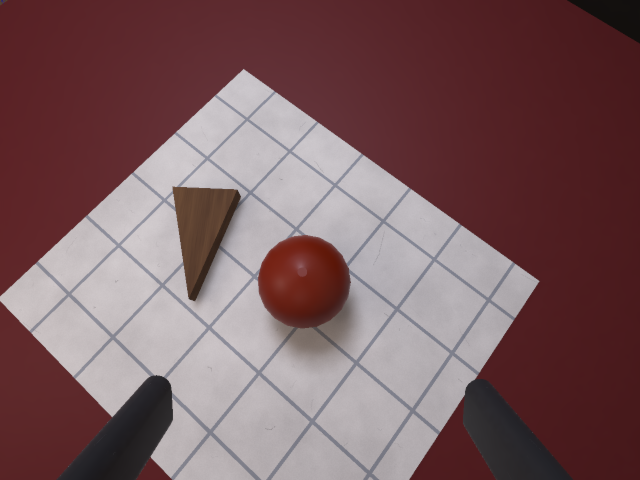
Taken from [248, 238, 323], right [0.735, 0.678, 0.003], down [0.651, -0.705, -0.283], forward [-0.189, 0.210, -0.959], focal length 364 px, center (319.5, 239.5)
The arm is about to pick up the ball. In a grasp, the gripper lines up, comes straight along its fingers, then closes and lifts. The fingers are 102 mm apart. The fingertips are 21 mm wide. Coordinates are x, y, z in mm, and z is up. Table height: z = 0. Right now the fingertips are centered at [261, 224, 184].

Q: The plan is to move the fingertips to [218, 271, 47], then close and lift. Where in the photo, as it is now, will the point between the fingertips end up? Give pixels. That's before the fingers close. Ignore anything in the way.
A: [318, 285]

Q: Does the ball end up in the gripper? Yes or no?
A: Yes

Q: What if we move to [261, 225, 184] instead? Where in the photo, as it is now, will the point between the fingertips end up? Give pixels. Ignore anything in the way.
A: [321, 398]

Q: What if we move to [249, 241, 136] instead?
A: [323, 343]

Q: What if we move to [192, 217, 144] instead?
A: [206, 298]

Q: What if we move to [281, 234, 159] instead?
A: [371, 409]

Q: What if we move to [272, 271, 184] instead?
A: [426, 323]

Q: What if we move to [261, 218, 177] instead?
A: [307, 412]

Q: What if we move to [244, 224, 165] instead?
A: [288, 365]

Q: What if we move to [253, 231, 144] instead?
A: [315, 365]
